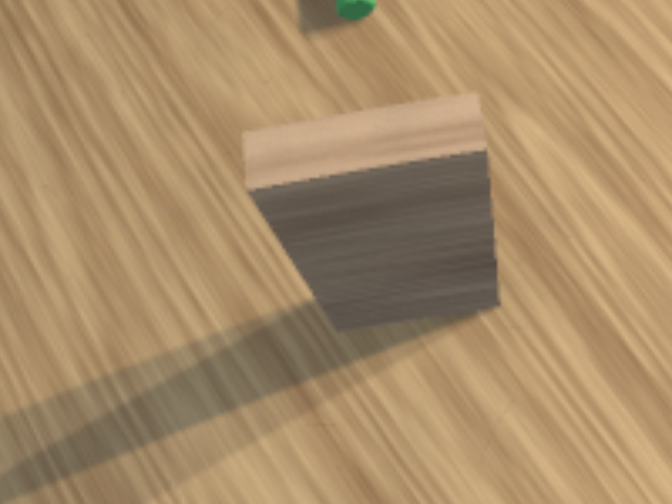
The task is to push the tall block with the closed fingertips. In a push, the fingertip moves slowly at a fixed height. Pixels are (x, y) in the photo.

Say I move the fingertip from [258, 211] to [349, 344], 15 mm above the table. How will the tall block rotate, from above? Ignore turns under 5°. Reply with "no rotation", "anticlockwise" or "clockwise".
anticlockwise
